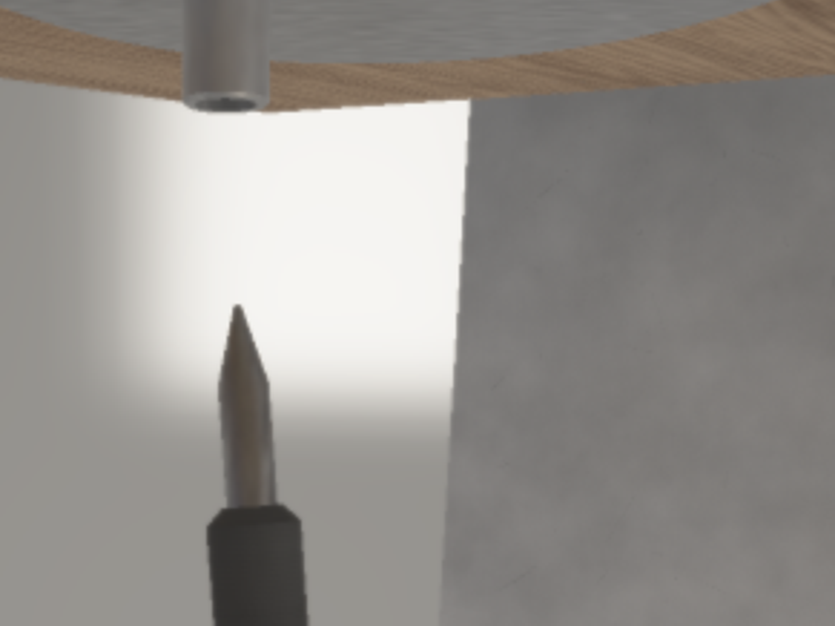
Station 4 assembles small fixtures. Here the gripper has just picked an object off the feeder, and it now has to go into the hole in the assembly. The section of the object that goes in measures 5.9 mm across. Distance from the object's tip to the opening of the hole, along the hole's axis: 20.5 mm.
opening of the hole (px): [225, 105]
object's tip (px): [237, 304]
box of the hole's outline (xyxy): [194, 98, 257, 112]
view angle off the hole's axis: 78.4 degrees
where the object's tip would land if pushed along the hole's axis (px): [238, 111]
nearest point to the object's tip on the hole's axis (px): [225, 302]
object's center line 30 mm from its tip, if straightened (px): [235, 568]

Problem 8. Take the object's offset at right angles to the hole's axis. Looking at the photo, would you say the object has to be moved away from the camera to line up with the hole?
No

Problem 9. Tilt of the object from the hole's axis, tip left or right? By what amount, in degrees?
left, 4.7 degrees
